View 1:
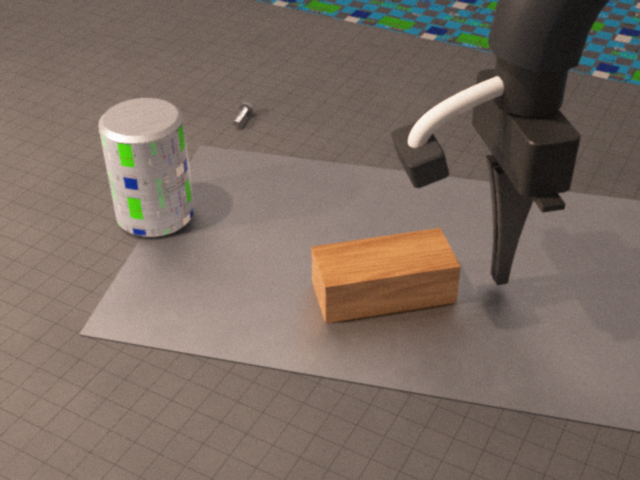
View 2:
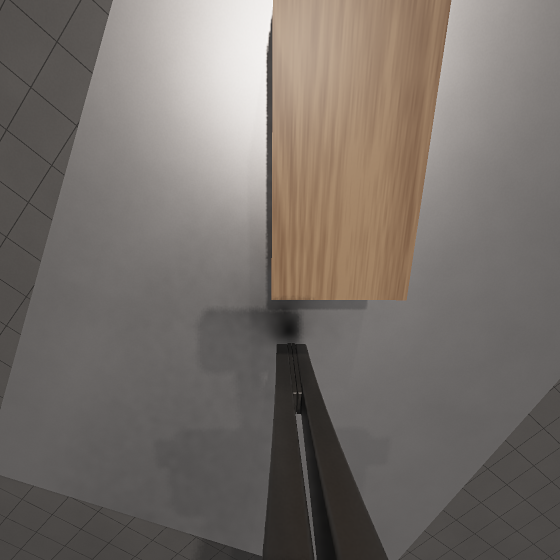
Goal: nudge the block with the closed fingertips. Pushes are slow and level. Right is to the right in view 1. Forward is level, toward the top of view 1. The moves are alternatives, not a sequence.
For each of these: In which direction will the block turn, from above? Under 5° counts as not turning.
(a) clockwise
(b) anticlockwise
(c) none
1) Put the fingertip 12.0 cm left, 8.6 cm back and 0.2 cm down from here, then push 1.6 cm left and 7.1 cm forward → a
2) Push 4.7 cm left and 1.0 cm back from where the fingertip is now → c
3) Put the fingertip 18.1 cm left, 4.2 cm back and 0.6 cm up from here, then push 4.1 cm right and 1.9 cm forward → c
